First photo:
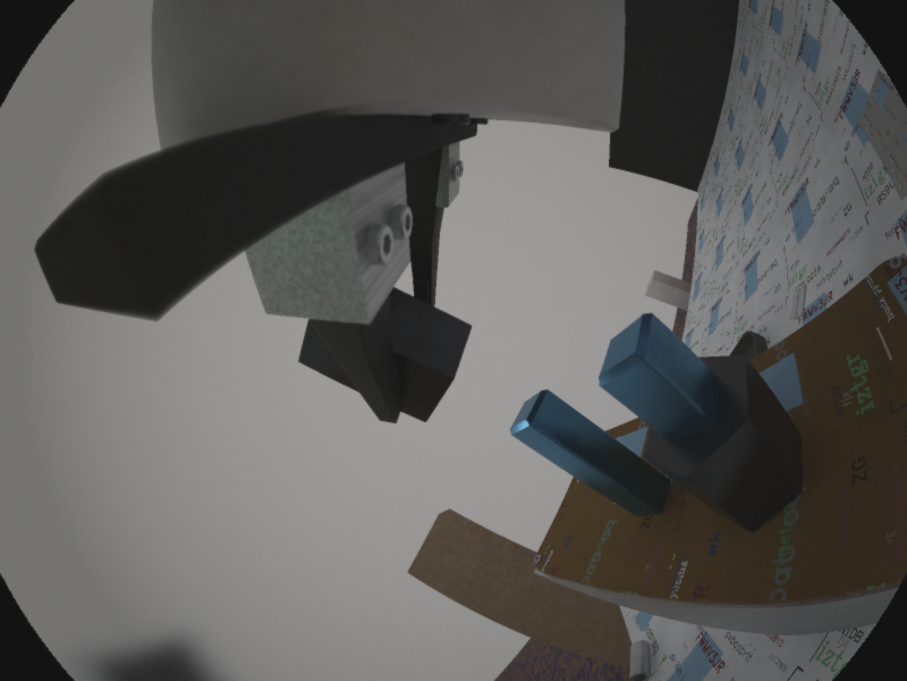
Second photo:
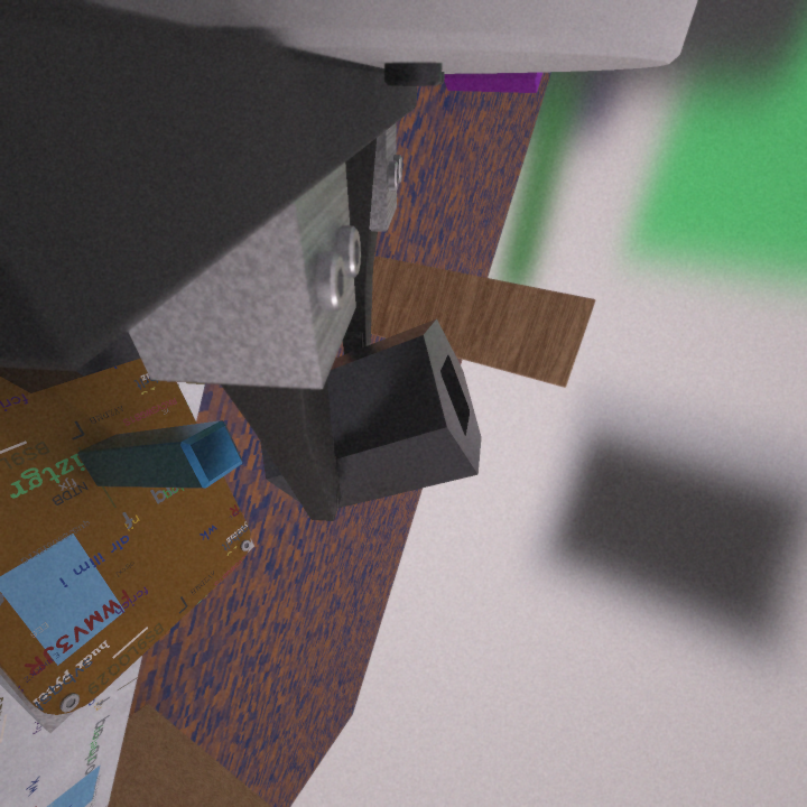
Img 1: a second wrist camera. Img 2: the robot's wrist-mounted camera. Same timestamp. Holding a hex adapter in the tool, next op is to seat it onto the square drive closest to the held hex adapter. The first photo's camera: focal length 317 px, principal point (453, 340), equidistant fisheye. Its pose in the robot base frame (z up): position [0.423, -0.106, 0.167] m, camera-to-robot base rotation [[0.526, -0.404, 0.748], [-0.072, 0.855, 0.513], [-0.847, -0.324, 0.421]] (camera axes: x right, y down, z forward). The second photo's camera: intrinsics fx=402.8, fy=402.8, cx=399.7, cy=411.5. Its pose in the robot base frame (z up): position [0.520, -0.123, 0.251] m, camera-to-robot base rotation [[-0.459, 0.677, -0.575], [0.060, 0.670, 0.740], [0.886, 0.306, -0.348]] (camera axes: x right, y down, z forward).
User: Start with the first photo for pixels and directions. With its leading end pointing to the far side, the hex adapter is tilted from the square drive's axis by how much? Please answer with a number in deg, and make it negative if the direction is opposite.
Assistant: 12
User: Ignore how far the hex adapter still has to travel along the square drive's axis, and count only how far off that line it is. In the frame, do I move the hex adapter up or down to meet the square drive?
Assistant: up
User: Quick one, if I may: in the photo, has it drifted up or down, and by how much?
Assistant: Down, 4.1 mm
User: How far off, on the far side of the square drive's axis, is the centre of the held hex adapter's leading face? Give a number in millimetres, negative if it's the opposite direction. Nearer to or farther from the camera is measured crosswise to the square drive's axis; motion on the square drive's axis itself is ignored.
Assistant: -1.4
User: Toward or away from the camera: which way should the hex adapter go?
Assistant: Away from the camera
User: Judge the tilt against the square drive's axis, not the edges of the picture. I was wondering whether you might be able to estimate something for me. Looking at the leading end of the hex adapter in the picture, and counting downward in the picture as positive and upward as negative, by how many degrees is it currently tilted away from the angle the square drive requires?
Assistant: -10°
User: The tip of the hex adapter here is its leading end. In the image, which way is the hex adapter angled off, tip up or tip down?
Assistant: Tip up
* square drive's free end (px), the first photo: (525, 410)
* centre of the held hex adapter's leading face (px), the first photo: (445, 371)
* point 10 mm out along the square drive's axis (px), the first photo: (497, 390)
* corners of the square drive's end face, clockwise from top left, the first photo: (524, 401), (541, 389), (526, 420), (509, 429)
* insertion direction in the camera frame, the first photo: [0.81, 0.58, -0.07]
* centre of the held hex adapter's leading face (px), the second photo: (302, 442)
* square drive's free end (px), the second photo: (217, 453)
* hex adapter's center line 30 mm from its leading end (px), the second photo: (427, 402)
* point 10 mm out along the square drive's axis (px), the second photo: (243, 451)
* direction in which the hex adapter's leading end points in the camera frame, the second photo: [-0.90, 0.28, 0.34]
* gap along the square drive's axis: 25.0 mm
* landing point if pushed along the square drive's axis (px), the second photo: (231, 447)
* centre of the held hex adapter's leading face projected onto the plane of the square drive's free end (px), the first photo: (518, 422)
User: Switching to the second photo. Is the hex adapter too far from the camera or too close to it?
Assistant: Too far from the camera, by 4.2 mm.
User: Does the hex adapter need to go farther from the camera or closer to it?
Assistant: Closer to the camera, by 4.2 mm.
